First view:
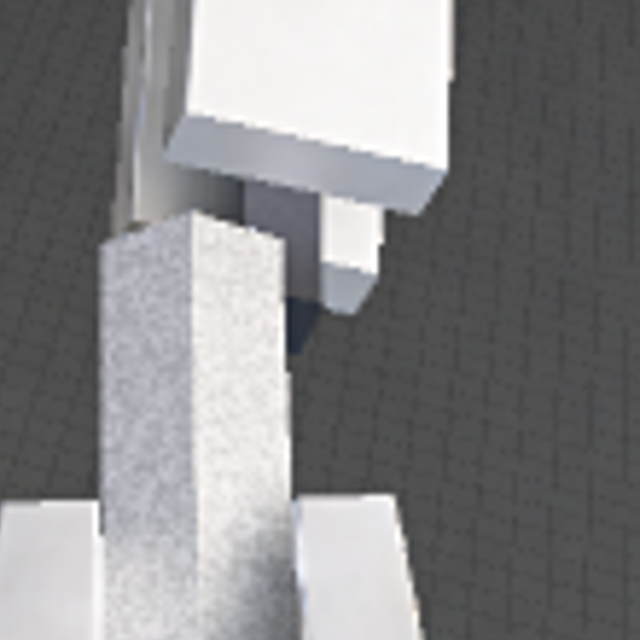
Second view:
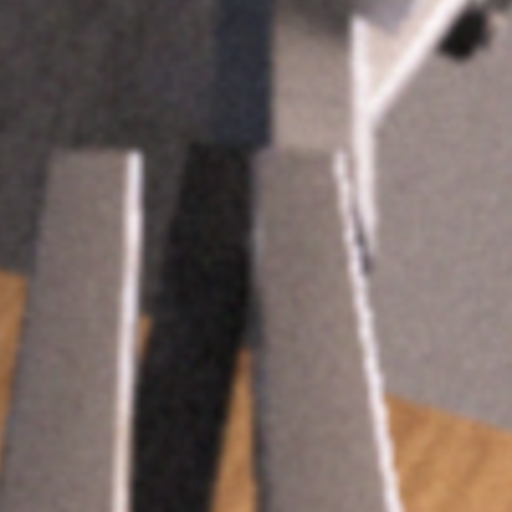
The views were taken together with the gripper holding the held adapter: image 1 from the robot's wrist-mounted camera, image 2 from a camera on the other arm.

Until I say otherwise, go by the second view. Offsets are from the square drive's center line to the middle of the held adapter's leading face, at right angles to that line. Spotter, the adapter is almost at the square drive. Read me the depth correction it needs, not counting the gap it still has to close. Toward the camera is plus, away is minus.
+7.0 mm

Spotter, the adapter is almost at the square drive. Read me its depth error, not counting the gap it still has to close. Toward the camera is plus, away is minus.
-7.0 mm

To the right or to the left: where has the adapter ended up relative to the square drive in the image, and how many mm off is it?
To the right, 6.0 mm

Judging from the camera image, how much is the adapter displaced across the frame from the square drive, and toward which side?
6.0 mm toward the right

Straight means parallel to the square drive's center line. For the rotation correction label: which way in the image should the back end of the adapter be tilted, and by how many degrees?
Right, 6°

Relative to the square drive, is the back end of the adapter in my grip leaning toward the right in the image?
No

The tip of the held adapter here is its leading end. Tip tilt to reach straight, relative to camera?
3° toward the camera.

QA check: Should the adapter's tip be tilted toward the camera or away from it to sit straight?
The tip should be tilted 3° toward the camera.

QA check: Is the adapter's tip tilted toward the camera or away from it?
The tip is tilted 3° away from the camera.
